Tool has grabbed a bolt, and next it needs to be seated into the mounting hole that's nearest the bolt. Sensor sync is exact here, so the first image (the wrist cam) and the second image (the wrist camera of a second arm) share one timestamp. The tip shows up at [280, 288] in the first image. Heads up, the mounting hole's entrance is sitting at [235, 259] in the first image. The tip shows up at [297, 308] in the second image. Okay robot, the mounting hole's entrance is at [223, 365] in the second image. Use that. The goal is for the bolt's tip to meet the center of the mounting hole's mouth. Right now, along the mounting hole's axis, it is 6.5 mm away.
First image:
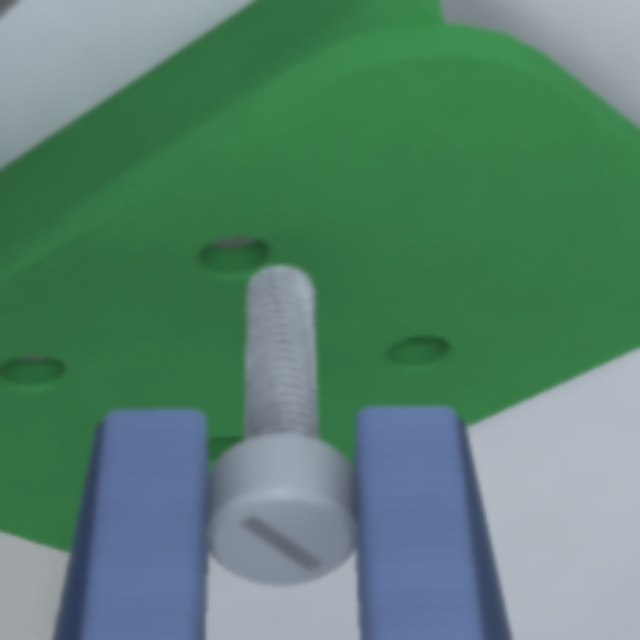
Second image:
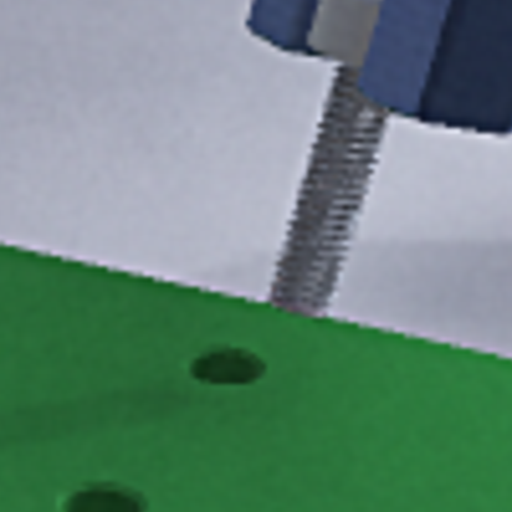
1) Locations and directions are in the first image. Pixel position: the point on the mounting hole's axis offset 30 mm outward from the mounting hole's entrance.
[260, 568]
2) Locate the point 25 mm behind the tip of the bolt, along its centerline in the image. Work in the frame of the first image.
[281, 514]
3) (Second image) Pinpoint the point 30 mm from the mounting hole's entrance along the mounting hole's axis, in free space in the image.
[253, 40]
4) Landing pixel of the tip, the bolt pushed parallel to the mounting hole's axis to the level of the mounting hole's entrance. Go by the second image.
[290, 374]
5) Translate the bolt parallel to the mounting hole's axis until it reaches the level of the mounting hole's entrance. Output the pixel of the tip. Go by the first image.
[274, 227]
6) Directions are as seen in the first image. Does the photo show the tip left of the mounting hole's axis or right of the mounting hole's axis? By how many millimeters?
Right, 4 mm
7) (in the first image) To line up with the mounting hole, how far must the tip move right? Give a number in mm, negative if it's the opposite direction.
-4
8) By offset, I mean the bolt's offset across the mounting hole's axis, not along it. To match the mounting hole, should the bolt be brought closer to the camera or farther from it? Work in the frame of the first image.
Farther
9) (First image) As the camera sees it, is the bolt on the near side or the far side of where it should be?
the near side
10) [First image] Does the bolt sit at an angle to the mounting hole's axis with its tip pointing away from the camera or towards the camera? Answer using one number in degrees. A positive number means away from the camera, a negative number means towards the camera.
15.4
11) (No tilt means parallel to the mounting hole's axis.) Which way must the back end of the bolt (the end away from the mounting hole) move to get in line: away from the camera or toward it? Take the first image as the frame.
Away from the camera
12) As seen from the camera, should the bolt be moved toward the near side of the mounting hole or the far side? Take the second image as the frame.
far
